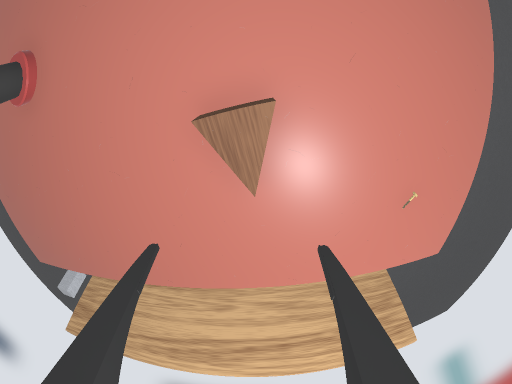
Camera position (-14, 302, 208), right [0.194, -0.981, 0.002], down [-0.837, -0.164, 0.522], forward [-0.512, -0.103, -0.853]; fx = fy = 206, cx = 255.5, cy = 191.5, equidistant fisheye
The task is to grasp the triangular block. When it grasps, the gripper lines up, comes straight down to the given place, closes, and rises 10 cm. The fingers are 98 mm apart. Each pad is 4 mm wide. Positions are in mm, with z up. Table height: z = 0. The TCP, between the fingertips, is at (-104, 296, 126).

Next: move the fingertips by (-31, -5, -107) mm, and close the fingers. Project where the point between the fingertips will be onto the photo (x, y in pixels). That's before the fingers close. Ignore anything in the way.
(243, 196)

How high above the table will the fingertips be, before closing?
18 mm

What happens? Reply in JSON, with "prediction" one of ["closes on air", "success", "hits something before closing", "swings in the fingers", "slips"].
{"prediction": "closes on air"}

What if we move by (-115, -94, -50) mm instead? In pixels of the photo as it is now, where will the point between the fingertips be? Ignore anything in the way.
(303, 289)

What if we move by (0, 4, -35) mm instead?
(233, 212)

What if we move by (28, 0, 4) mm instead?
(242, 218)

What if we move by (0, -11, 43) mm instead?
(252, 319)
